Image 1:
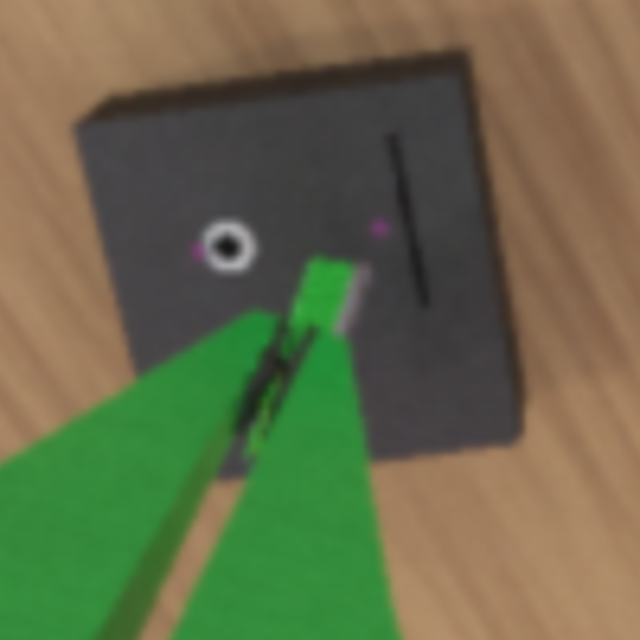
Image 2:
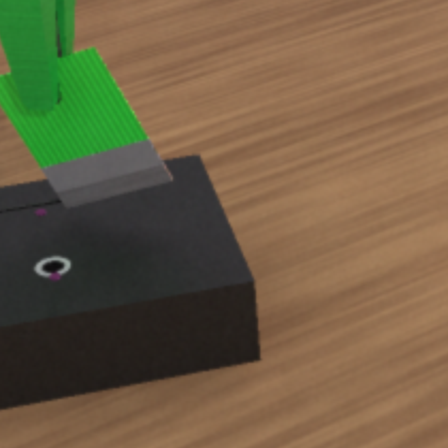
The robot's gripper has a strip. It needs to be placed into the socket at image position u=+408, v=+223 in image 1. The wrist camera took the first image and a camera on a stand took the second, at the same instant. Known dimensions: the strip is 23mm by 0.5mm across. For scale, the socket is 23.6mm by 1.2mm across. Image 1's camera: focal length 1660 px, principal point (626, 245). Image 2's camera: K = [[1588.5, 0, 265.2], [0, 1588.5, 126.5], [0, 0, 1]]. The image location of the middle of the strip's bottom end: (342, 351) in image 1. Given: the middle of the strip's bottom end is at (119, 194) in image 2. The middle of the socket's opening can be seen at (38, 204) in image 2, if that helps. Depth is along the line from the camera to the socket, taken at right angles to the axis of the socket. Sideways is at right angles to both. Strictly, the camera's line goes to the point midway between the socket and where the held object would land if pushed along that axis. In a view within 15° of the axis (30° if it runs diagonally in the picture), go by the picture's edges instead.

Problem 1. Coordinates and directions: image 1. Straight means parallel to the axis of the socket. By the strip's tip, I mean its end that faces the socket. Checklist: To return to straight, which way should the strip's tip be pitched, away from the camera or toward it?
The tip should be pitched 19° toward the camera.
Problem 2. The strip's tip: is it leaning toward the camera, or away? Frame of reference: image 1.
away
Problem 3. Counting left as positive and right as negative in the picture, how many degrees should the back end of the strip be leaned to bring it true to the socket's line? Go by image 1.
-11°
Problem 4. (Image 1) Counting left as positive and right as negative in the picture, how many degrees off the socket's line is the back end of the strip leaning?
11°
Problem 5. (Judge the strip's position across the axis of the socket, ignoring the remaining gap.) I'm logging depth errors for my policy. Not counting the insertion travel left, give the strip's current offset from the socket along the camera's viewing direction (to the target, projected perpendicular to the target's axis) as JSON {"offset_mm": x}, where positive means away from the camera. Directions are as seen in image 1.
{"offset_mm": 17.9}
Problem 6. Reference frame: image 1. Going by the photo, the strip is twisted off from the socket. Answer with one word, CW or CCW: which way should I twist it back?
CCW
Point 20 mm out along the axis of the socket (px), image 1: (389, 276)
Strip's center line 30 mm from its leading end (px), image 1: (282, 357)
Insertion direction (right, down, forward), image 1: [-0.01, -0.32, 0.95]
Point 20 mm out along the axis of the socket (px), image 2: (25, 110)
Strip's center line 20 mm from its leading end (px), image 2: (67, 111)
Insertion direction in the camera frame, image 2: [0.06, 0.89, 0.45]
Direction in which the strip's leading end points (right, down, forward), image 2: [0.41, 0.76, 0.49]
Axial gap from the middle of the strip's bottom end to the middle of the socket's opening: 5.2 mm
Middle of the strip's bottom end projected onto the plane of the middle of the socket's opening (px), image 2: (121, 218)
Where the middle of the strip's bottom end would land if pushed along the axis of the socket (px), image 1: (348, 336)
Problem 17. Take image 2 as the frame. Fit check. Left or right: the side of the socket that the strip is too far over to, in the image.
Right
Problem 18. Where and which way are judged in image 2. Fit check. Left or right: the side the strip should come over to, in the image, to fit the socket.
Left
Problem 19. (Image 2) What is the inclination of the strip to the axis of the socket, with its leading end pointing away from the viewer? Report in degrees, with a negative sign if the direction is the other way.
2
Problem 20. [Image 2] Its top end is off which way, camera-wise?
Toward the camera.
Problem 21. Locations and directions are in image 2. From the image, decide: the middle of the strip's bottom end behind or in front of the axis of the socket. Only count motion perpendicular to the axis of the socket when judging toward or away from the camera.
In front
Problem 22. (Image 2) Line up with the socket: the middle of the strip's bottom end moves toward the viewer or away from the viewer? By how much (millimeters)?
Away, 9.7 mm
